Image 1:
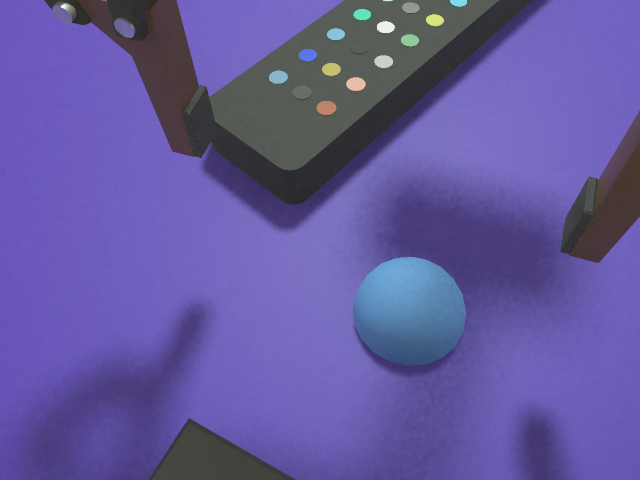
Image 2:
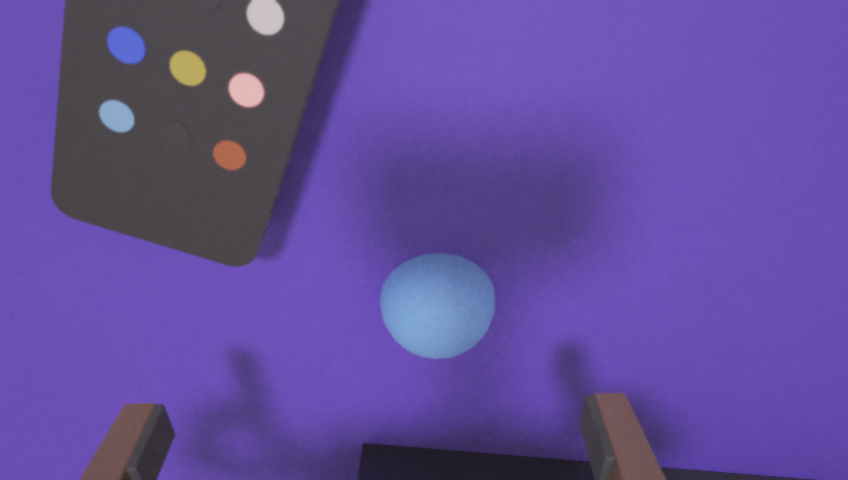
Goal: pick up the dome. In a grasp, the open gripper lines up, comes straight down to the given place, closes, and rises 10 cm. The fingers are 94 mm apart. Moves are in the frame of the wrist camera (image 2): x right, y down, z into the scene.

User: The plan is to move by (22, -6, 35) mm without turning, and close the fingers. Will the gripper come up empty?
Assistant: Yes.

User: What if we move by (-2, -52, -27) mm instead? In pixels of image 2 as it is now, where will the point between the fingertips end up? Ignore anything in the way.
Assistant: (355, 171)

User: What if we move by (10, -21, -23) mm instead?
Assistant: (421, 341)

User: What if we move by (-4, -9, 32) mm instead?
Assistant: (371, 348)

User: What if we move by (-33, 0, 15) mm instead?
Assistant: (251, 396)
